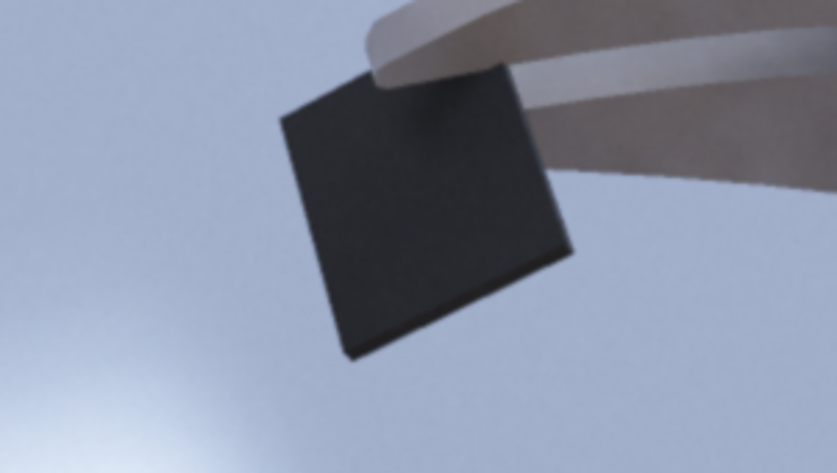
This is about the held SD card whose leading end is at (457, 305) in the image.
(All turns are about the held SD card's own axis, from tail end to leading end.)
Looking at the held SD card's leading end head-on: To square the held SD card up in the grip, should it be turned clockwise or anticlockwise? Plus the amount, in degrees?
Clockwise, 25.1°
